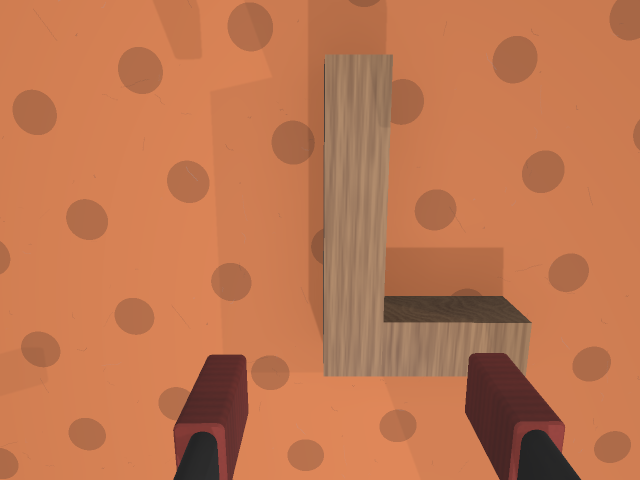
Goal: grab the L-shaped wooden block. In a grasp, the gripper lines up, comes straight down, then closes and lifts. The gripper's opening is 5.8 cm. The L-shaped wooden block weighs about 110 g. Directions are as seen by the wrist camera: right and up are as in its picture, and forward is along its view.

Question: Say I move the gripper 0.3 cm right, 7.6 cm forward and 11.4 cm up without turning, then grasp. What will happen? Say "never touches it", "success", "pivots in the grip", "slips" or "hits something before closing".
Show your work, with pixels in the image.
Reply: Open fingertips: [281, 61] and [417, 61]
Their height above the table: 1.7 cm
Way in: clear.
The fingers overlap it by 1.7 cm from their tips.
Width at the pads: 2.6 cm
Once gripped, the pads press on it head-on.
Weight: about 110 g
Center of mass: [383, 258], 8.7 cm horizontally from the middle of where it's gripped
The pads can hold that.
Answer: success

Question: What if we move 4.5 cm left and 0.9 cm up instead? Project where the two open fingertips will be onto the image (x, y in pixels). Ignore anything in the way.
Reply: [77, 350] and [296, 349]

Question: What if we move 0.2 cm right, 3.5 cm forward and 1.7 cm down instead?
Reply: [268, 404] and [439, 403]

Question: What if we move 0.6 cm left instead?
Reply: [224, 385] and [443, 384]

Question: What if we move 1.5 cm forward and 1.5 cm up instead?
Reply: [255, 319] and [451, 318]

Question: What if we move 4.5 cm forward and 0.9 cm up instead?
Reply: [266, 320] and [427, 319]

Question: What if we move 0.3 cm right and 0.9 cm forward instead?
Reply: [263, 375] and [466, 374]

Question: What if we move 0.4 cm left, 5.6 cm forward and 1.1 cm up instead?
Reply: [259, 312] and [410, 312]
